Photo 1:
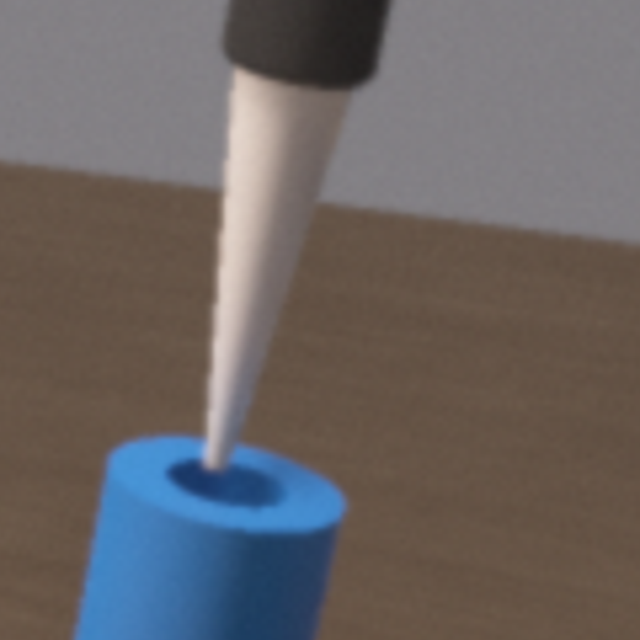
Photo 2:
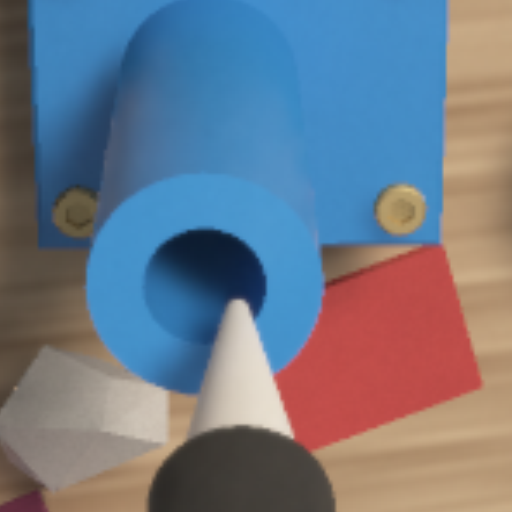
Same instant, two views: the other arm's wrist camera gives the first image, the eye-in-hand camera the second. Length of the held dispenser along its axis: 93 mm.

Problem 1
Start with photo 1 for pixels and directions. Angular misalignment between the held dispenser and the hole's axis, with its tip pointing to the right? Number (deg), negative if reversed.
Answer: 0

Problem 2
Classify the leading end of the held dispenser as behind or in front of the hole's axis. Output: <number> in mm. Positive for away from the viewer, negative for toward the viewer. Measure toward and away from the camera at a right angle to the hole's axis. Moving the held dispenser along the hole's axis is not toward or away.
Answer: +3.6

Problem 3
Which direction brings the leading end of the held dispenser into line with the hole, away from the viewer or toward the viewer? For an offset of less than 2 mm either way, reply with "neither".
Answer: Toward

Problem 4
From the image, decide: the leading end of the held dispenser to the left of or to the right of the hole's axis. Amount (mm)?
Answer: Left, 1.2 mm

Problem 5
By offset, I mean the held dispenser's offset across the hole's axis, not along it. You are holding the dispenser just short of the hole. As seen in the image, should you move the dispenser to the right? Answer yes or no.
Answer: Yes

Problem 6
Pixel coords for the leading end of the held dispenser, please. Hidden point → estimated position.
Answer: (216, 466)

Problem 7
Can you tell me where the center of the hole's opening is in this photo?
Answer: (226, 483)

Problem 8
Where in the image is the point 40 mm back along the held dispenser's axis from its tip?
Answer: (298, 58)

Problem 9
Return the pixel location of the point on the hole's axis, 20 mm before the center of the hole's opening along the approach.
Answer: (267, 281)

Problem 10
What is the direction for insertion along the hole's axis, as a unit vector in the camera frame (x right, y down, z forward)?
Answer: [-0.16, 0.94, 0.29]

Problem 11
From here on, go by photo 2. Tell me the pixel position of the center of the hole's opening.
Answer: (204, 286)

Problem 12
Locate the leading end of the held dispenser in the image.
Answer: (237, 310)

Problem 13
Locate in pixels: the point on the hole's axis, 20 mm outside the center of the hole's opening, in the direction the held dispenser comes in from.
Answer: (202, 374)

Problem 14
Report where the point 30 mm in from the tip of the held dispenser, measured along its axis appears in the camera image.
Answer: (239, 453)

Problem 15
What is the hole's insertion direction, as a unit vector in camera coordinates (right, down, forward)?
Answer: [-0.01, -0.36, 0.93]

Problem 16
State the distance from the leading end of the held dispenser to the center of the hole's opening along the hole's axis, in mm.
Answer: 0.2 mm

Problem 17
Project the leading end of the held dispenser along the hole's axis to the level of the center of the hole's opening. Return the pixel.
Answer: (237, 310)

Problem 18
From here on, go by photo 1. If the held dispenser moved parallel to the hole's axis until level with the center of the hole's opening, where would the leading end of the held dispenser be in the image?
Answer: (216, 467)

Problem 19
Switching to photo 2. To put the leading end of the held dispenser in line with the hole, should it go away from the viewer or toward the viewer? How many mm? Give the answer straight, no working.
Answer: Toward, 2.3 mm

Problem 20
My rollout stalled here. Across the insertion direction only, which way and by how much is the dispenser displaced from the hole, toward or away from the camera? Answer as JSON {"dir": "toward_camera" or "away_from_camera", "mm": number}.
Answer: {"dir": "away_from_camera", "mm": 2.3}
